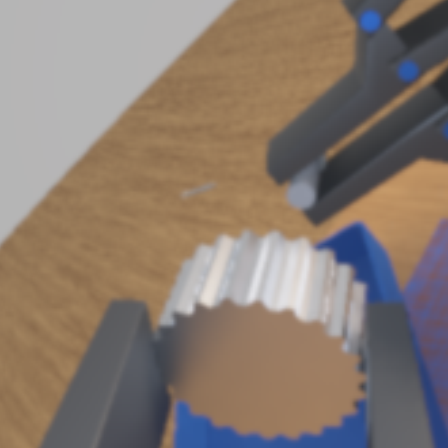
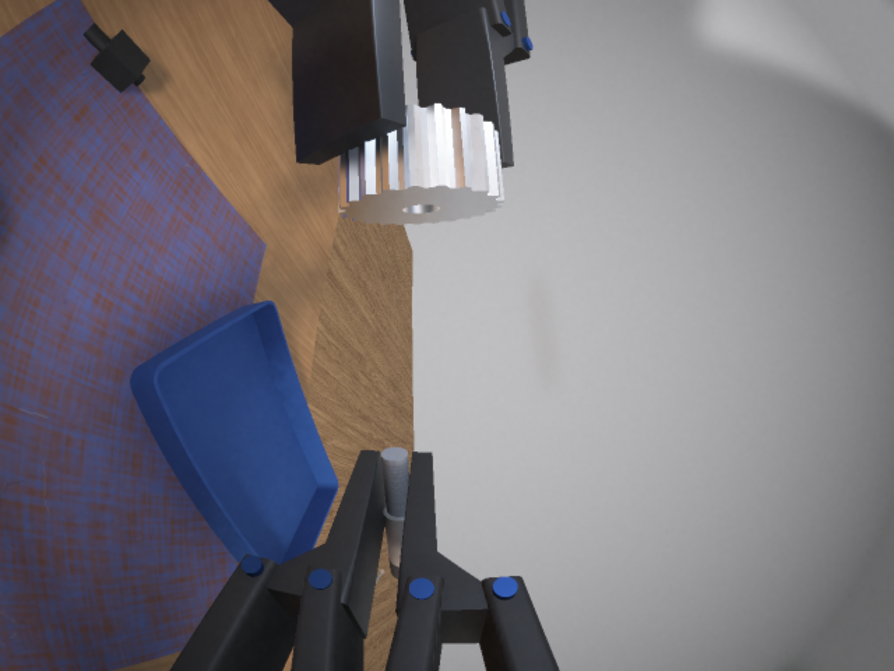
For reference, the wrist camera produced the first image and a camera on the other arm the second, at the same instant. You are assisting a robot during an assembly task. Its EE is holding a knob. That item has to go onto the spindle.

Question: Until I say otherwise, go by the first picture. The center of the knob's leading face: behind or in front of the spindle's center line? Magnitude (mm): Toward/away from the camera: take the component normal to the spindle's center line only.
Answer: 12.6 mm in front
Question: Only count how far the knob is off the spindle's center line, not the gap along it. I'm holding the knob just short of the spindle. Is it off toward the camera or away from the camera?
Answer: It's off toward the camera.
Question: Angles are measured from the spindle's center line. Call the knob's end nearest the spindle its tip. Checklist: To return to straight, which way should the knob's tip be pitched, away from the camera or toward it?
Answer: The tip should be pitched 6° away from the camera.
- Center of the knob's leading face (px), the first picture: [272, 308]
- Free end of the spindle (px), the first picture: [300, 196]
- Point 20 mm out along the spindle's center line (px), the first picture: [290, 240]
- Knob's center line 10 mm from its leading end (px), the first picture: [261, 353]
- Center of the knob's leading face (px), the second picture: [421, 209]
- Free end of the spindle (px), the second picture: [394, 453]
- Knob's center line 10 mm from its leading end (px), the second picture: [419, 162]
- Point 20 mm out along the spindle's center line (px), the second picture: [390, 383]
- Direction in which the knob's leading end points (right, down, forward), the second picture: [0.06, 0.99, 0.13]
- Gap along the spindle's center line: 59.6 mm
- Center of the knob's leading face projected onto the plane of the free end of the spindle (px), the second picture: [424, 474]
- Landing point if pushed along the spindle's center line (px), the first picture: [309, 151]
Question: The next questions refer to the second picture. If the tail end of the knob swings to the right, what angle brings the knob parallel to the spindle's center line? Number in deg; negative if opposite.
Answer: 3
